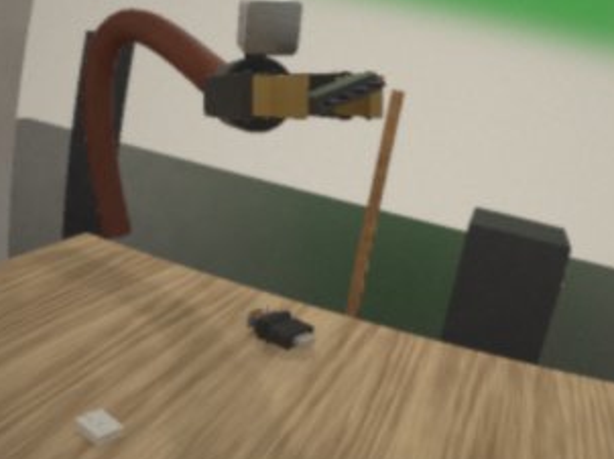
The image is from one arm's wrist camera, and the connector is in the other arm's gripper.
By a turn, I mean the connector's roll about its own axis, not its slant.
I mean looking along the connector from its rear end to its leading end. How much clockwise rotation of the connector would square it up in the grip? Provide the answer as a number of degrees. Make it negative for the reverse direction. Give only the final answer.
-21

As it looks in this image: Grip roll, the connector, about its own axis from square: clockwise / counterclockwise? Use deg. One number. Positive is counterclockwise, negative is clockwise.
21

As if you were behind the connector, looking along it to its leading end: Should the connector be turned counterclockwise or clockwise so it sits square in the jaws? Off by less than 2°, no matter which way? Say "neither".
Counterclockwise
